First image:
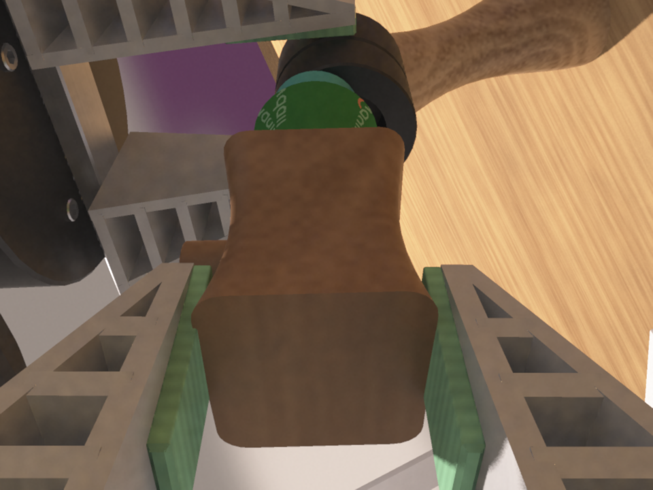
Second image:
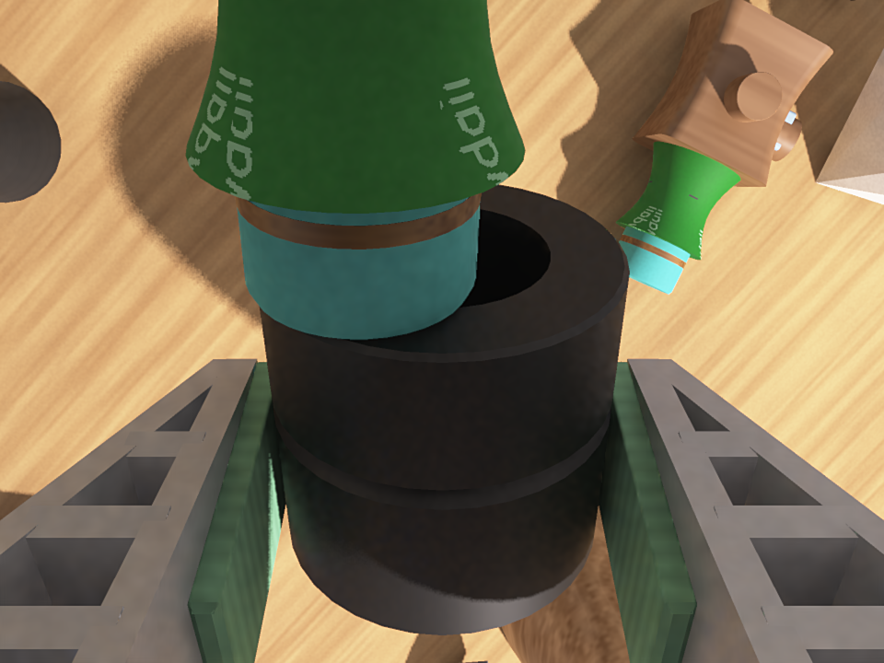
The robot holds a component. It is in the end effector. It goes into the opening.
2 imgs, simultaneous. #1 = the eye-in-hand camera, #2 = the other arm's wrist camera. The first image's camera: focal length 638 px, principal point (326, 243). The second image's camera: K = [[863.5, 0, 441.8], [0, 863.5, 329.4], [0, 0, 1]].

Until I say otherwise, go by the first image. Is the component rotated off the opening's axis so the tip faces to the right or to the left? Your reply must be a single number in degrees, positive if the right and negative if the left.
-0.3

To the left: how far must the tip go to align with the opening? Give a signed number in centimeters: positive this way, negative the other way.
-0.50

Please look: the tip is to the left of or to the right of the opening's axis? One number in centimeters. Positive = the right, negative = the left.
-0.50

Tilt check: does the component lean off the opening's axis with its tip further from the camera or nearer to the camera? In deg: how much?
1.5° nearer

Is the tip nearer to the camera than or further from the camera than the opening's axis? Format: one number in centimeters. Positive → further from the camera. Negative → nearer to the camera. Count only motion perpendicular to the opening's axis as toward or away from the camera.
-0.52

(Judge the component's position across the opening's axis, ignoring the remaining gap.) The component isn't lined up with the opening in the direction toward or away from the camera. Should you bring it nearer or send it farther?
Farther

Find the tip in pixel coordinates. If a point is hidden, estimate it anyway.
(315, 109)

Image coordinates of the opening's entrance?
(344, 133)

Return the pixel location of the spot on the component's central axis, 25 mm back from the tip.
(316, 191)

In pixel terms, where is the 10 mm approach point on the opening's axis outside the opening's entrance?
(346, 162)

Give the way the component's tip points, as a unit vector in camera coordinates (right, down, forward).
[-0.02, -0.65, 0.76]

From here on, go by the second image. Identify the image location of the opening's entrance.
(442, 251)

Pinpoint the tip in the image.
(361, 279)

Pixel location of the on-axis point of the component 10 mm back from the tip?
(358, 138)

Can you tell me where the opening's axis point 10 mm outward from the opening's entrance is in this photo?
(442, 118)

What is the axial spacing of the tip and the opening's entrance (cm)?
0.03

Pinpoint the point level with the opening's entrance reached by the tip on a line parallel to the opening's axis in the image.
(362, 284)

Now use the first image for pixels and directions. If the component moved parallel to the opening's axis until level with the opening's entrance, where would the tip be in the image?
(315, 108)
